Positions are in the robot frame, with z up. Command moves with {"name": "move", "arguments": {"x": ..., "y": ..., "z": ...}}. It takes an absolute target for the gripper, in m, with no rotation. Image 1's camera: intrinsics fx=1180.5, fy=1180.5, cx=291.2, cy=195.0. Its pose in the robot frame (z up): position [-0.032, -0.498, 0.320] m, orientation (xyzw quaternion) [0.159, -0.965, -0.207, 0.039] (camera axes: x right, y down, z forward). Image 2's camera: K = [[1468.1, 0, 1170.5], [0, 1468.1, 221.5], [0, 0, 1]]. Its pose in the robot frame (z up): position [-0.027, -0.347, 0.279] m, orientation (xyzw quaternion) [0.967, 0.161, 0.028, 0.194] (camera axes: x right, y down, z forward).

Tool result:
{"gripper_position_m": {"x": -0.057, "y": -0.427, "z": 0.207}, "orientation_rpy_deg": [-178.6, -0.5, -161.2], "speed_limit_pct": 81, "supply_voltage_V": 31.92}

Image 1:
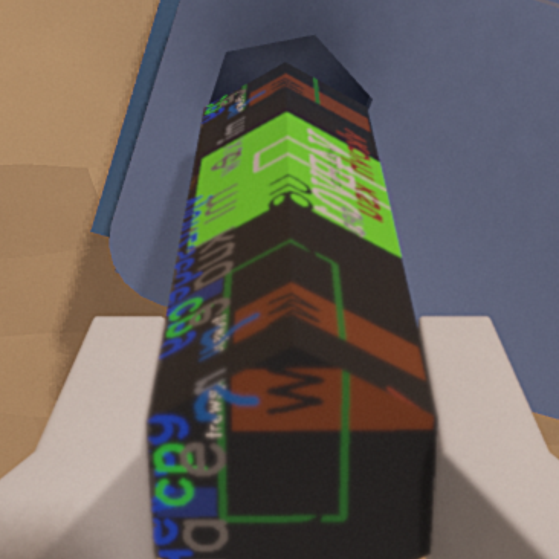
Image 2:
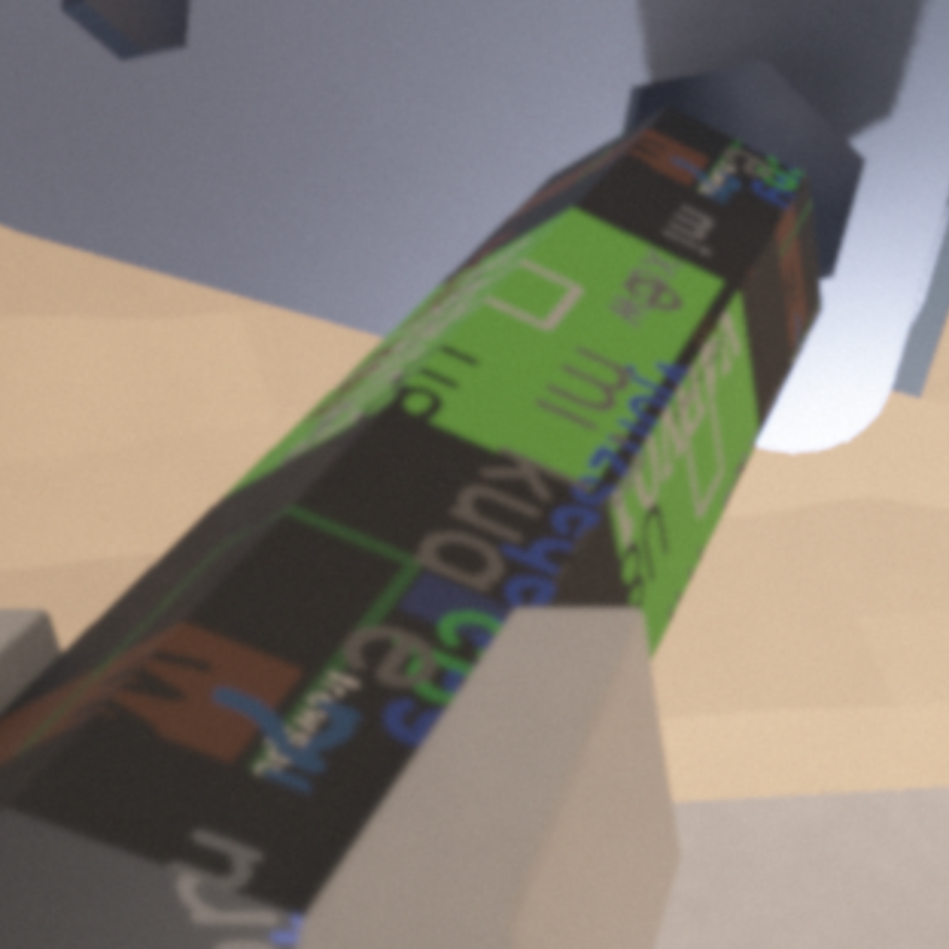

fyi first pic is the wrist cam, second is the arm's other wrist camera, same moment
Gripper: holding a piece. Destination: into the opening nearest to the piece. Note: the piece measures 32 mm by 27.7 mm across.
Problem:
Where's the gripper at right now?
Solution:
{"x": -0.057, "y": -0.427, "z": 0.207}

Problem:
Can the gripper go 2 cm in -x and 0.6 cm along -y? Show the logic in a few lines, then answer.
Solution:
Now at {"x": -0.057, "y": -0.427, "z": 0.207}
Move by {"x": -0.020, "y": -0.006, "z": 0.000}
x: -0.057 - 0.020 = -0.077
y: -0.427 - 0.006 = -0.433
z: 0.207 + 0.000 = 0.207
=> {"name": "move", "arguments": {"x": -0.077, "y": -0.433, "z": 0.207}}
